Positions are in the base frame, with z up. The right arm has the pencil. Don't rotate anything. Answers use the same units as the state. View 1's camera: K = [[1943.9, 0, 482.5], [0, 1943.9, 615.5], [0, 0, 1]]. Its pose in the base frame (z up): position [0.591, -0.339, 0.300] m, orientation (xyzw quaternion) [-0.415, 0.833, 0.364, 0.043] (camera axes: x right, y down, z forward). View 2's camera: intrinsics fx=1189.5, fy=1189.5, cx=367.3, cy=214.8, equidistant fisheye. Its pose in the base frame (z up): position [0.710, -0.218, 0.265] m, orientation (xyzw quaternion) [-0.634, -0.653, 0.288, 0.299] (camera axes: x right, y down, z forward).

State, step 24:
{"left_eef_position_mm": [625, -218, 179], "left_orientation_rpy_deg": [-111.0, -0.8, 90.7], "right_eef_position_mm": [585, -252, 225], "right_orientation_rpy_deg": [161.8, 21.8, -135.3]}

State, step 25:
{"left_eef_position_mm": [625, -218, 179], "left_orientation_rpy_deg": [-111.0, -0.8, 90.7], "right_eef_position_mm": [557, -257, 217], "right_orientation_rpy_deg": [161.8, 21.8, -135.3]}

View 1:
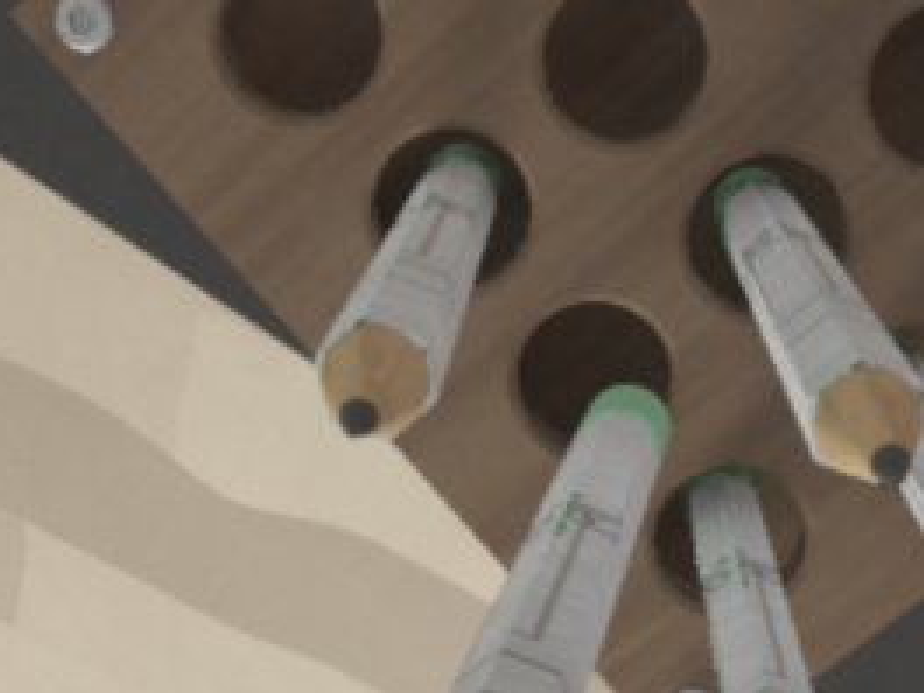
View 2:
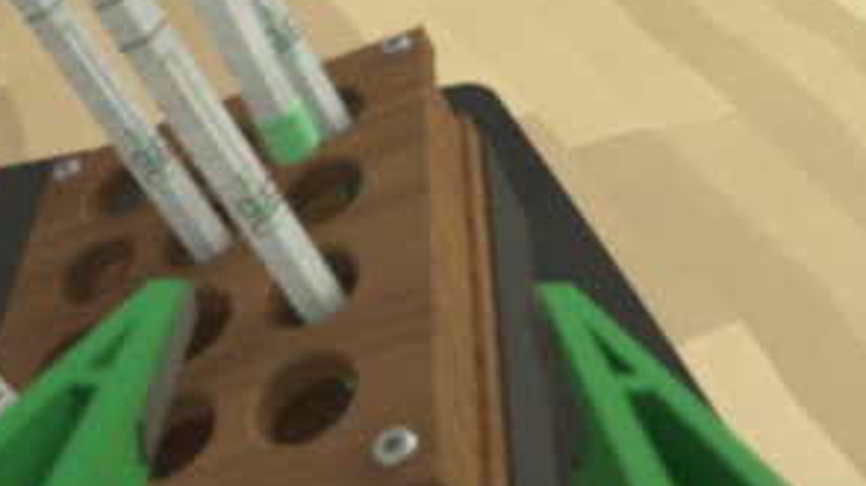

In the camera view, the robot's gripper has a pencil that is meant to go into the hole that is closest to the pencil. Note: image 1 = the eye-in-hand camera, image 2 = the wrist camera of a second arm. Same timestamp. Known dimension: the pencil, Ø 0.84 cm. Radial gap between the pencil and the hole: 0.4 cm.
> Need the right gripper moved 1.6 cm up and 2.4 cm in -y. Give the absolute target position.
[557, -281, 233]

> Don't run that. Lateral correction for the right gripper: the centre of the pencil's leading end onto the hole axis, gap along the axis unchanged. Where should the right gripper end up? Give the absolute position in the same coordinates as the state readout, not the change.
[562, -256, 217]
